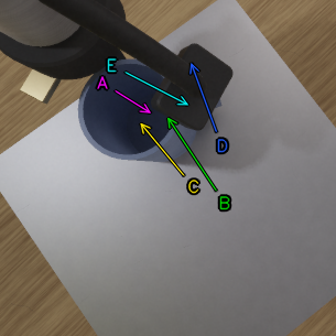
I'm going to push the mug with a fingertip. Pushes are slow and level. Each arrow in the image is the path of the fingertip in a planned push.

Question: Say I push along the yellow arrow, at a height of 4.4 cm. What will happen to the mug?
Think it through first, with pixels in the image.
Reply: The push goes from [183, 175] to [141, 124].
In the image, it goes mostly up.
The center of mass is at [156, 117].
The push's line passes left of the center of mass.
Pushing up, left of the center of mass, turns it clockwise.
Answer: It slides, and turns clockwise by about 25° (seen from above).
